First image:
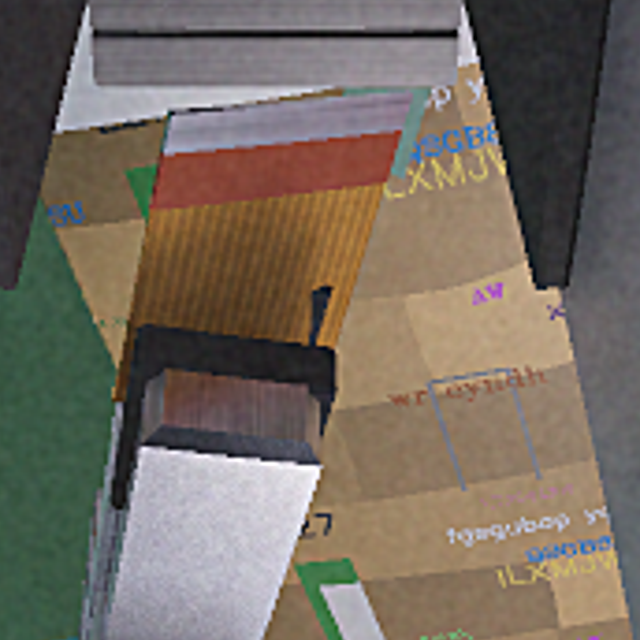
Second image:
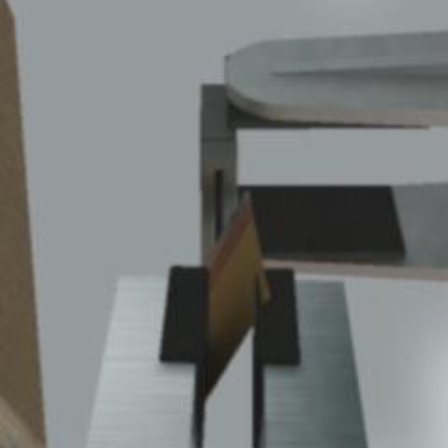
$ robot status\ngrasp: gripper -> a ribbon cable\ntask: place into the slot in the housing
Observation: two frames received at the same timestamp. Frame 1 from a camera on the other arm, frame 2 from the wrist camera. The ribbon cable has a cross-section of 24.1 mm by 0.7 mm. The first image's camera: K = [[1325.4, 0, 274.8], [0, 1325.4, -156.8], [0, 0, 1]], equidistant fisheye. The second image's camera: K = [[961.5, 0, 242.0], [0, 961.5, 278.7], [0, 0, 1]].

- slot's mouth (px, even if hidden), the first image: (275, 69)
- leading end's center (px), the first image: (297, 102)
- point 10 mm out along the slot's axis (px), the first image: (275, 163)
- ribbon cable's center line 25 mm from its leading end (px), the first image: (241, 319)
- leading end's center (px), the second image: (216, 245)
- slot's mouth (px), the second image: (218, 224)
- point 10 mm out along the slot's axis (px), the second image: (219, 261)
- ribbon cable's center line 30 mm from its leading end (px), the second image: (229, 343)
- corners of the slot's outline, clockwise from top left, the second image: (215, 170), (222, 170), (221, 273), (214, 273)
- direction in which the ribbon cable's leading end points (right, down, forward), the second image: [-0.09, -0.54, 0.84]
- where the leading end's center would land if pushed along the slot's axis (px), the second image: (216, 232)
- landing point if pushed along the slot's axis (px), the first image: (297, 67)
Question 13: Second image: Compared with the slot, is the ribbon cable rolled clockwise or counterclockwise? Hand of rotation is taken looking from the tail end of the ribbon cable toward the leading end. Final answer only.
clockwise
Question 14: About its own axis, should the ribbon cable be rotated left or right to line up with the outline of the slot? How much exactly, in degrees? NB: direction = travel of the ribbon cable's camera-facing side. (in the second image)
left, 26°
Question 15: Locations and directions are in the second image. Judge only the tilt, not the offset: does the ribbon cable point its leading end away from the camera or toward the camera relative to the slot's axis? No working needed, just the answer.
away
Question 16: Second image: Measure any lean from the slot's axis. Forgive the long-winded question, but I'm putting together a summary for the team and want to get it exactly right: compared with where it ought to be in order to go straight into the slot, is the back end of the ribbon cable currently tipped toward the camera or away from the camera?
Toward
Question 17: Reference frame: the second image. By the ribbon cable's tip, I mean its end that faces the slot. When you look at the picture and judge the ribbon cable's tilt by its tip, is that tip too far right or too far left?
The tip is too far left.
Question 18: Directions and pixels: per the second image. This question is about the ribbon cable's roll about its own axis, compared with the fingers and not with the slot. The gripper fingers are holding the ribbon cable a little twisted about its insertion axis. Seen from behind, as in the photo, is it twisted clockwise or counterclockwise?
Clockwise
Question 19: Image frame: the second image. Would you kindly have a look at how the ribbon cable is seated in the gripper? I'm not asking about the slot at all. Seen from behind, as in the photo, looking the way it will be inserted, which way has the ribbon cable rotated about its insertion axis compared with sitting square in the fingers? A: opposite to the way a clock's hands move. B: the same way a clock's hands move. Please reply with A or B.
B
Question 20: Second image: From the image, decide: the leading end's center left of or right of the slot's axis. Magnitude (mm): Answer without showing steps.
left, 0.4 mm
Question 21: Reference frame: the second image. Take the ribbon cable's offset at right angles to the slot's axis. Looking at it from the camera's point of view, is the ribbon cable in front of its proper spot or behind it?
behind
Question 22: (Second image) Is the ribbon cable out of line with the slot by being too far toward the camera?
No
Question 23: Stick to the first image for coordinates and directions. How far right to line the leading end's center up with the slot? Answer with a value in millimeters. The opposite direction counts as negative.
-1.9
